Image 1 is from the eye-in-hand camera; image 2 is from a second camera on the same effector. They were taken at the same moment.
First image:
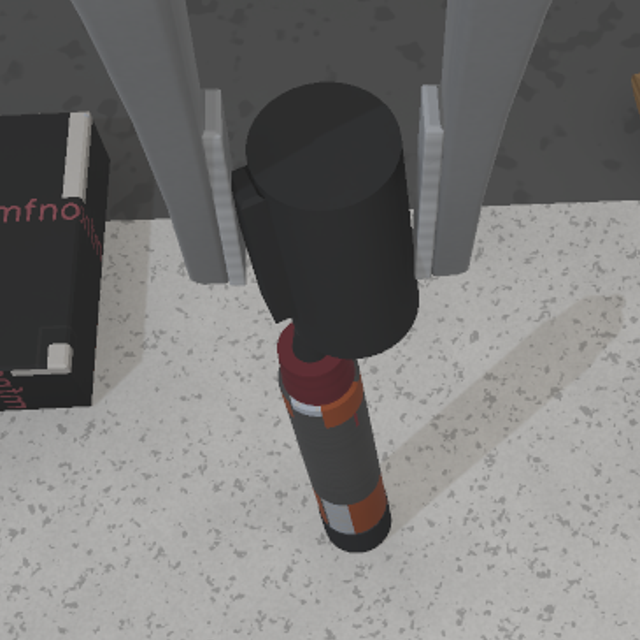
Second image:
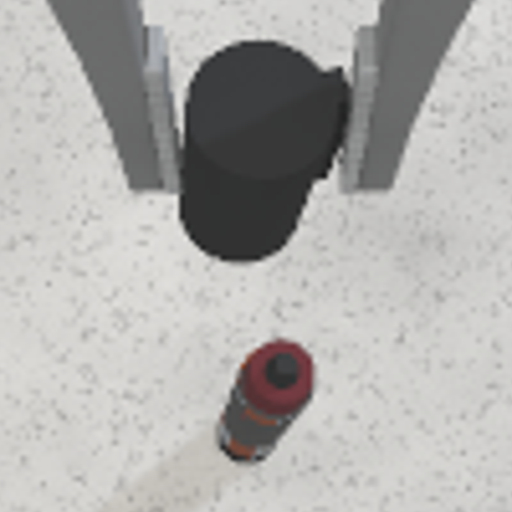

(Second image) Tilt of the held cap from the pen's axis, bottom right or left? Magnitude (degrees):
0°
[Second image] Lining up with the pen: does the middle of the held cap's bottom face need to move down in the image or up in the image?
Down
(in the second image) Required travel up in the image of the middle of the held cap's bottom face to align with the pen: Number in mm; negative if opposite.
-14.0
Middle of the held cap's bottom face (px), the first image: [354, 302]
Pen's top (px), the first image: [306, 326]
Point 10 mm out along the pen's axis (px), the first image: [296, 290]
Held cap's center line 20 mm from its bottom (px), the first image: [336, 207]
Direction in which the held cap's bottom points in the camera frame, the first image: [0.00, 0.43, 0.90]
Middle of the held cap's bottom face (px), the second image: [239, 205]
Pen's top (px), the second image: [286, 363]
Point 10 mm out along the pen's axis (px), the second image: [294, 350]
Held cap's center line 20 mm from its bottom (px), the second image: [252, 147]
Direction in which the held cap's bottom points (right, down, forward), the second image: [-0.09, 0.13, 0.99]
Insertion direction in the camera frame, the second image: [-0.09, 0.13, 0.99]
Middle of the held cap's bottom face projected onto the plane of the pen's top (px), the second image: [225, 269]
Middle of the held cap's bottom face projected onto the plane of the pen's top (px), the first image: [376, 411]
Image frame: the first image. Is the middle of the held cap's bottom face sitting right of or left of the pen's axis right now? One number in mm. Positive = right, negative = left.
+6.7
